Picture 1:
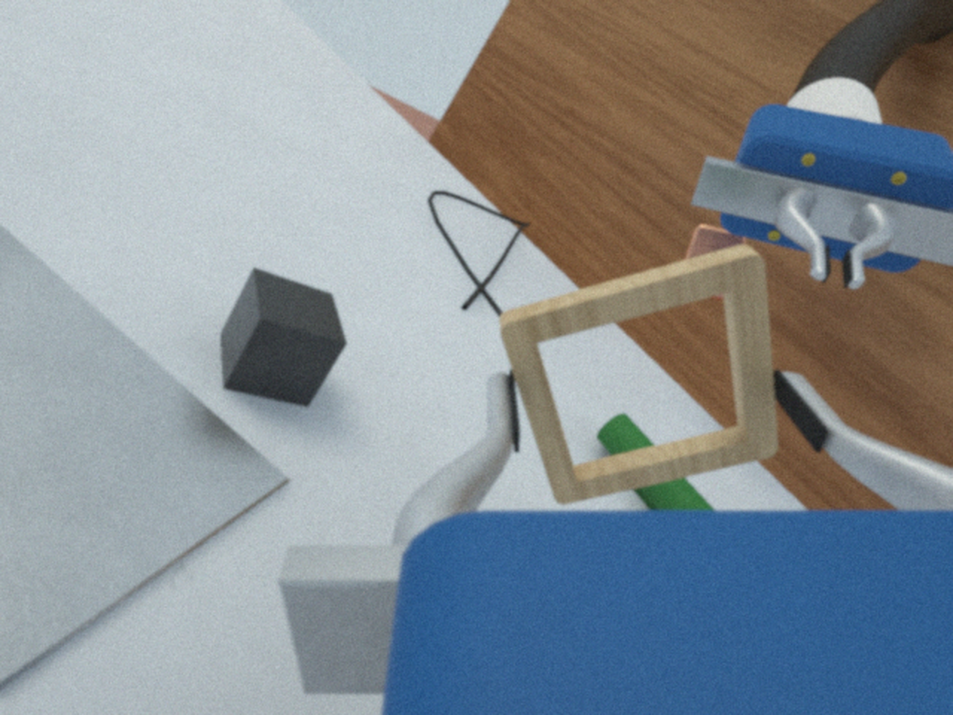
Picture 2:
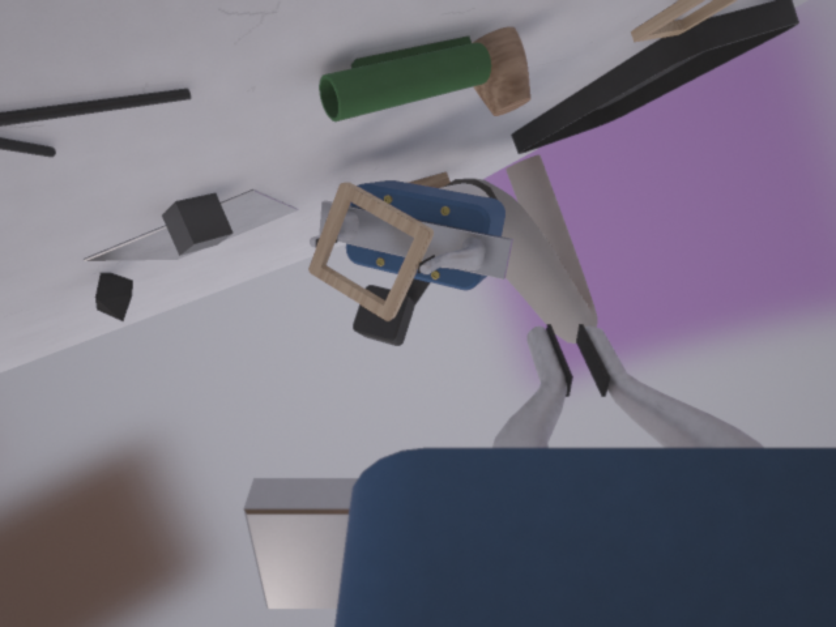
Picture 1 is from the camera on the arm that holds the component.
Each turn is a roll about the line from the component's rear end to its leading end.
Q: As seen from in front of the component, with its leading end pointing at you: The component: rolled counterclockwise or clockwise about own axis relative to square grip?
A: Clockwise

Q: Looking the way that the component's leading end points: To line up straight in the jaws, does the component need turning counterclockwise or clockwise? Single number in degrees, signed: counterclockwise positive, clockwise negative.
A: -17

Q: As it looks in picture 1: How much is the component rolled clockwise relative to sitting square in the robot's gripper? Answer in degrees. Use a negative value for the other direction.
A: -17

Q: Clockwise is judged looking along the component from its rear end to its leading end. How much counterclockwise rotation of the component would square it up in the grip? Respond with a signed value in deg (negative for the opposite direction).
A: -17
